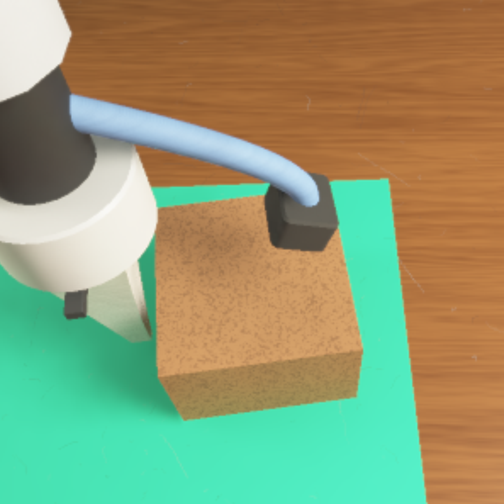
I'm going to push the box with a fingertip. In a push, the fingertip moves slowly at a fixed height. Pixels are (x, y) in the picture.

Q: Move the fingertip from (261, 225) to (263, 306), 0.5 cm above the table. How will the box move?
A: It slides along with almost no turn.

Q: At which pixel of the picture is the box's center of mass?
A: (256, 304)

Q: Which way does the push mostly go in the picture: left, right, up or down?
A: down
